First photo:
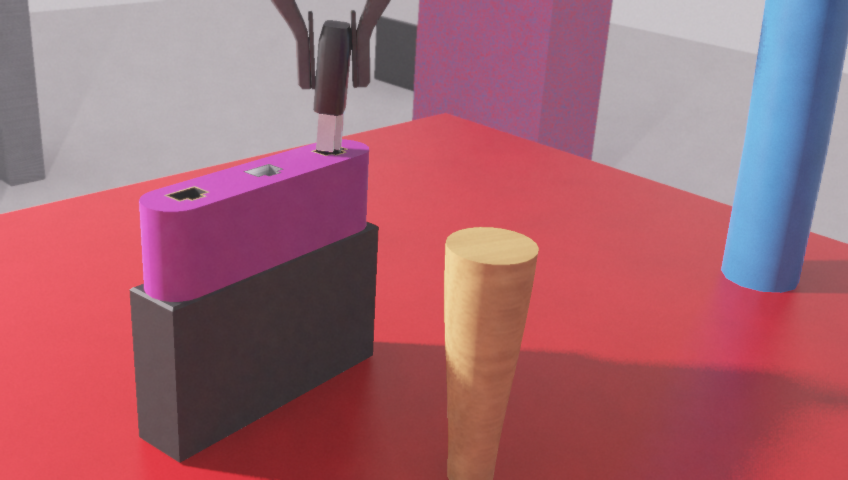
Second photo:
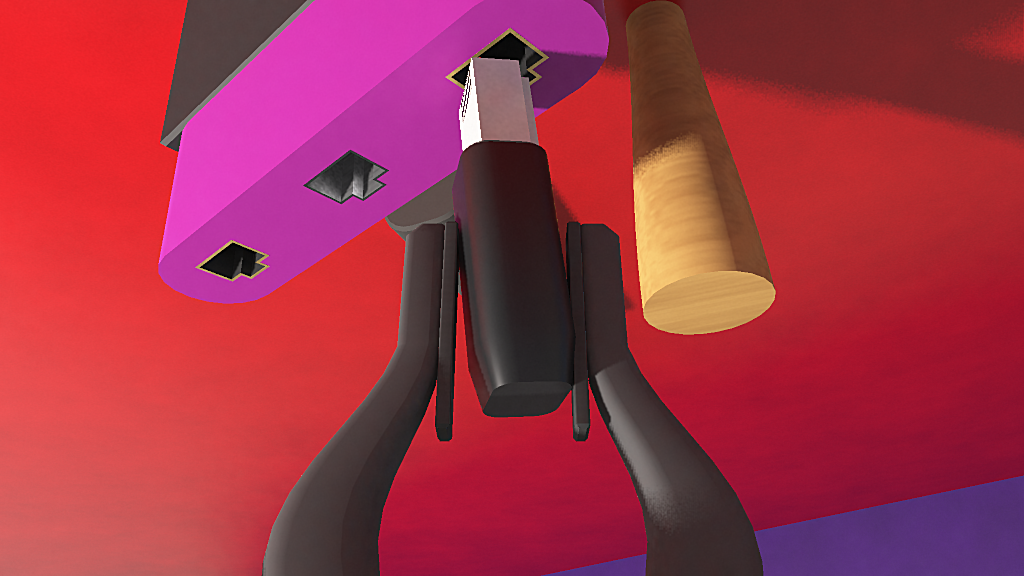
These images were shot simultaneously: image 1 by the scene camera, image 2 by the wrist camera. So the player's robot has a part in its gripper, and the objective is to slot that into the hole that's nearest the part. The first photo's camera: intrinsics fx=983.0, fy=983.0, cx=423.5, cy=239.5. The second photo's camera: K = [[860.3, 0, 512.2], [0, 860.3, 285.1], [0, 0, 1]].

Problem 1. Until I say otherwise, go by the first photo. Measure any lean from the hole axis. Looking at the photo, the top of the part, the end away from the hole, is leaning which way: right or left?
right
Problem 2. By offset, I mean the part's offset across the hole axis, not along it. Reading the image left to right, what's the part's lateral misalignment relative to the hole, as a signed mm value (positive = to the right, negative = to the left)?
-1.3 mm
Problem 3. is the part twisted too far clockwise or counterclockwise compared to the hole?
counterclockwise
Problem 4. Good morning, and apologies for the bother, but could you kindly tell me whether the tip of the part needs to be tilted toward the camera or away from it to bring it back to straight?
Toward
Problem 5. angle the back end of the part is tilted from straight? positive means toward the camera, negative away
+1.8°
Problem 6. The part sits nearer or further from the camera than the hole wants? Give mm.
Nearer, 1.6 mm.
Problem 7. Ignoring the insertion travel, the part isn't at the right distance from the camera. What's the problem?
It's too close to the camera.
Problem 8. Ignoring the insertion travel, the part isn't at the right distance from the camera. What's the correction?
Move it farther from the camera.
